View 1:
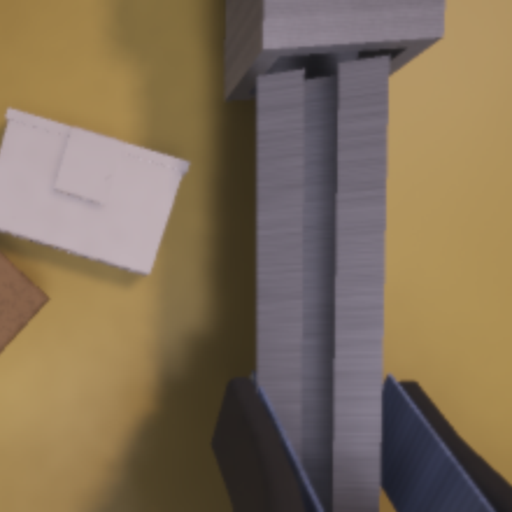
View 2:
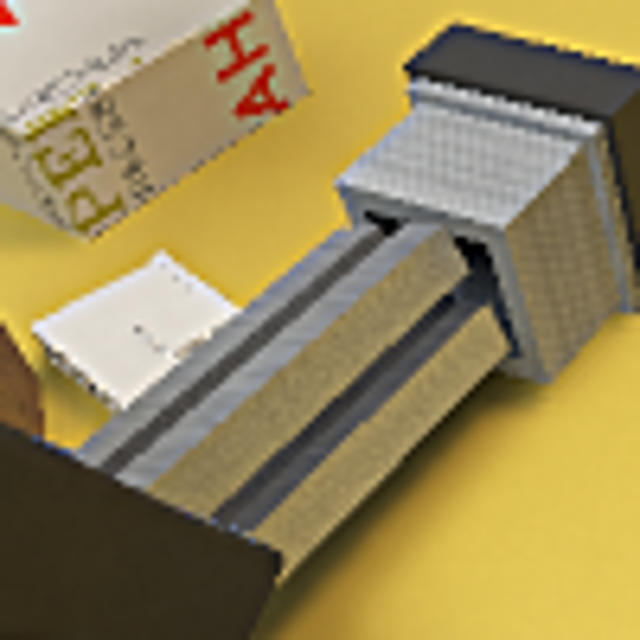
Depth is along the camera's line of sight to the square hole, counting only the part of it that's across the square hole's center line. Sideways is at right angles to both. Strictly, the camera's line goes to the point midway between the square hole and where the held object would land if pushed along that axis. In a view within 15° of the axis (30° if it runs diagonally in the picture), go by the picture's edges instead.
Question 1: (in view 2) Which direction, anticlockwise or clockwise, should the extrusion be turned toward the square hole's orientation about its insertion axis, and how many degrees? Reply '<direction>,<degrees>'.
clockwise,16

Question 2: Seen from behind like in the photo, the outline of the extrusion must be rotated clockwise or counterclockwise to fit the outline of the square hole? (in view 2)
clockwise

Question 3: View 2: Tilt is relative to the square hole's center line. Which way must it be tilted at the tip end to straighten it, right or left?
left

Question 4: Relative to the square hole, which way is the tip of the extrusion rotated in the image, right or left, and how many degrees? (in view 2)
Right, 2 degrees

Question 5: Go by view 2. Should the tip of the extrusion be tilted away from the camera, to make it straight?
No

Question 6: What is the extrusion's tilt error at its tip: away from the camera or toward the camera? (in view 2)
The tip is off by 2° away from the camera.

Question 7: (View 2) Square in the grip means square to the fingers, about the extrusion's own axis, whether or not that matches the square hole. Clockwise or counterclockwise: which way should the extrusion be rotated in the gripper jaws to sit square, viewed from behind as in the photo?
Clockwise

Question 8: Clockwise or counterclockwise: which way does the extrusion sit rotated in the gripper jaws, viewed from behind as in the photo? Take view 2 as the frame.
Counterclockwise

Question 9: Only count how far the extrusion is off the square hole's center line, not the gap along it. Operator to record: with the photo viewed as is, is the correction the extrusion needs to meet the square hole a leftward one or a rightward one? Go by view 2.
Rightward

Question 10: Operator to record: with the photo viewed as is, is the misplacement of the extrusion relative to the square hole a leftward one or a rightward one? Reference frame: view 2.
Leftward

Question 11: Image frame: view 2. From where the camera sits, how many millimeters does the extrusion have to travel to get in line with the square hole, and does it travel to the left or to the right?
1.7 mm, to the right
